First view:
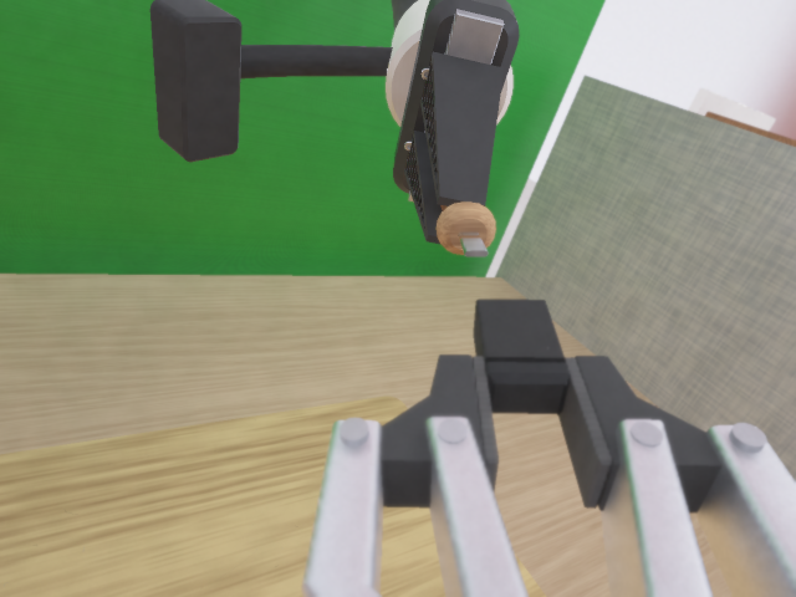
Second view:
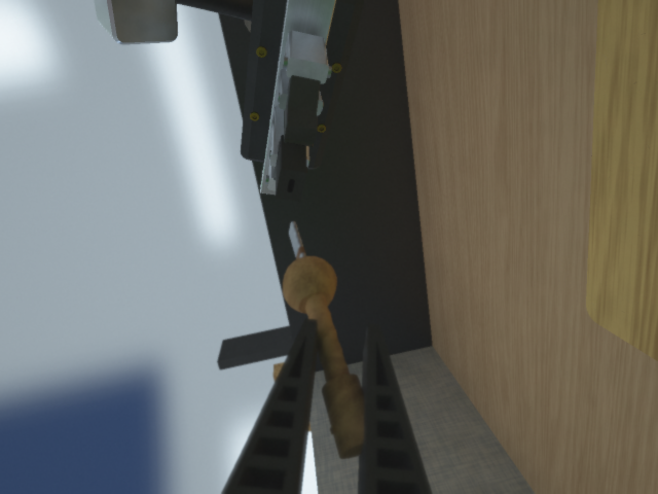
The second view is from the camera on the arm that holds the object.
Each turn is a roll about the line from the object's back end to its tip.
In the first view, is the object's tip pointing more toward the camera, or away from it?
Toward
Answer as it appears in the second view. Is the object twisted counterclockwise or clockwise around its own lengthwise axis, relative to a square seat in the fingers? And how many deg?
13 deg clockwise
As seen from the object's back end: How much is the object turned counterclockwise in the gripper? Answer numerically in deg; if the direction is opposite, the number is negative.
-13
